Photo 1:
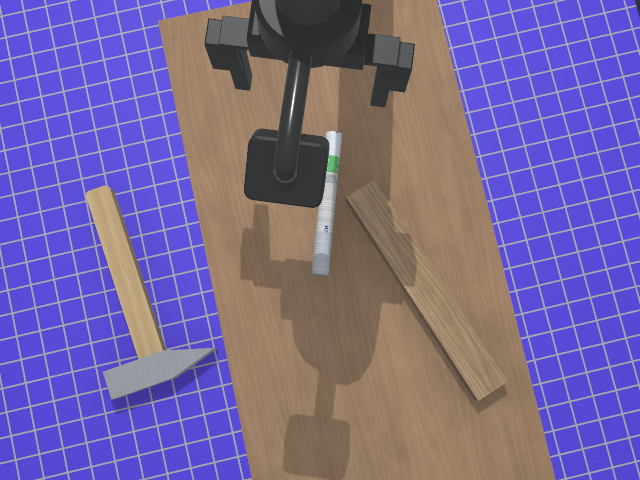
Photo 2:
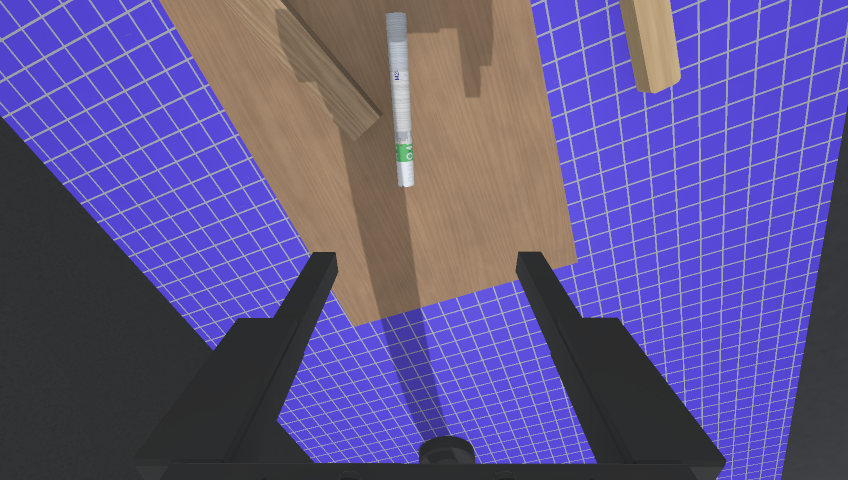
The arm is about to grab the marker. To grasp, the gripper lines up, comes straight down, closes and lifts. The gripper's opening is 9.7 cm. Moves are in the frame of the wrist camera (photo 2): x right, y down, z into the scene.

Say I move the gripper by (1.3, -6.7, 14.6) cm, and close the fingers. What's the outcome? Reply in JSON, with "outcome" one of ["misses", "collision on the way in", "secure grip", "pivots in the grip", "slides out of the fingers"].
{"outcome": "slides out of the fingers"}

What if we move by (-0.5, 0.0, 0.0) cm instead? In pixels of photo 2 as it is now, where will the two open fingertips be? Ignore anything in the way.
(329, 261) and (507, 260)

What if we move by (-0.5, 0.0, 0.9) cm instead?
(332, 260) and (502, 259)

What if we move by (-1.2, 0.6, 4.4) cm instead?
(337, 266) and (480, 265)

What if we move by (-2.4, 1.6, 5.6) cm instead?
(323, 278) and (460, 277)

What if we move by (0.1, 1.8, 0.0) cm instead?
(340, 294) and (518, 293)

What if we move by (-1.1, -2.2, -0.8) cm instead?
(312, 220) and (499, 220)

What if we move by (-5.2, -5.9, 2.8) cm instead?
(266, 164) and (421, 163)

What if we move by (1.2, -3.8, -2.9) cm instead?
(347, 181) and (559, 180)
